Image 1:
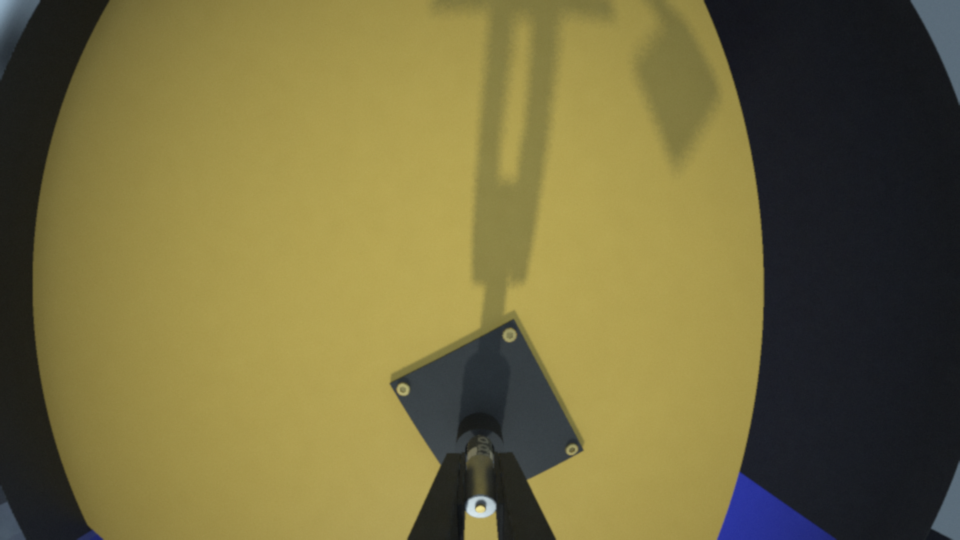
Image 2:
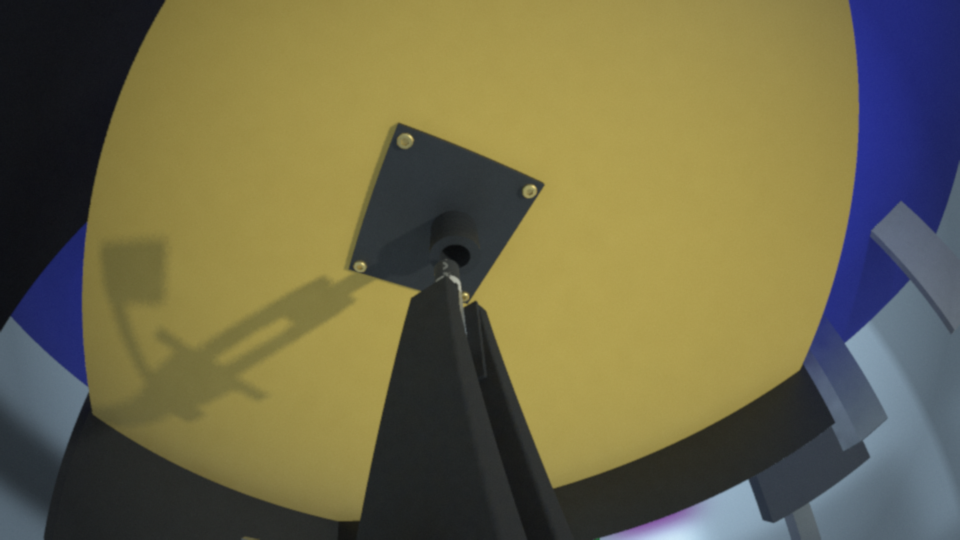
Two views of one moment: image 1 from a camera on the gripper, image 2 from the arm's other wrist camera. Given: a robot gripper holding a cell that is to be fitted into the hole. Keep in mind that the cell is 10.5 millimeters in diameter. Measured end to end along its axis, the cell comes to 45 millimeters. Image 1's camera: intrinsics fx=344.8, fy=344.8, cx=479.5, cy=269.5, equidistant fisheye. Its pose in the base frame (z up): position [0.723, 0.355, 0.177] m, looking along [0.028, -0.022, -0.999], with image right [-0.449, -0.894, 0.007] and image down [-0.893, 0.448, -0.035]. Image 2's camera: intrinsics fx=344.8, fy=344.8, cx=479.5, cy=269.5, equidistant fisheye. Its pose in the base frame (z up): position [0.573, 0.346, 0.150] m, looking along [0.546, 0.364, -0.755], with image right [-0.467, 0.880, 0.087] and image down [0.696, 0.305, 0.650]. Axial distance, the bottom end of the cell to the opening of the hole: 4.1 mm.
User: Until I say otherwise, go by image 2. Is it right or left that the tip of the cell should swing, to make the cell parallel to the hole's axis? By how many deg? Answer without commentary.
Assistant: Right, 2 degrees
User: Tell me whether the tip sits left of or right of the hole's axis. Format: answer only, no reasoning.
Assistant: Left
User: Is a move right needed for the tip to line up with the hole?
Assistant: Yes
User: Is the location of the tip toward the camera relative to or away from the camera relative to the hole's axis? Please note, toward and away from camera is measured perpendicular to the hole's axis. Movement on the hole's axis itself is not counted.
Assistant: Away
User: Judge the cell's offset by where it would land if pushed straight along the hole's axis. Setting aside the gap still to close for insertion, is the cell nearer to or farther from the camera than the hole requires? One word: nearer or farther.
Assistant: farther
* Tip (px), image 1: (479, 445)
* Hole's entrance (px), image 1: (479, 450)
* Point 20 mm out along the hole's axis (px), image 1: (480, 472)
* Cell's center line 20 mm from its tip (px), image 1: (480, 469)
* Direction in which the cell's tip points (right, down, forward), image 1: [0.00, 0.00, 1.00]
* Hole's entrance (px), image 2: (455, 256)
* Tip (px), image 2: (446, 268)
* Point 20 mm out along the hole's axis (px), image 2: (456, 289)
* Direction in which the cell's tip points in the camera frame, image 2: [-0.12, -0.63, 0.77]
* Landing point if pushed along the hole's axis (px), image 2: (446, 262)
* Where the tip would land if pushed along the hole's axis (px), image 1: (479, 440)
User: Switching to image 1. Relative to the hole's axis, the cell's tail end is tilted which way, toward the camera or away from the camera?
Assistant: Away
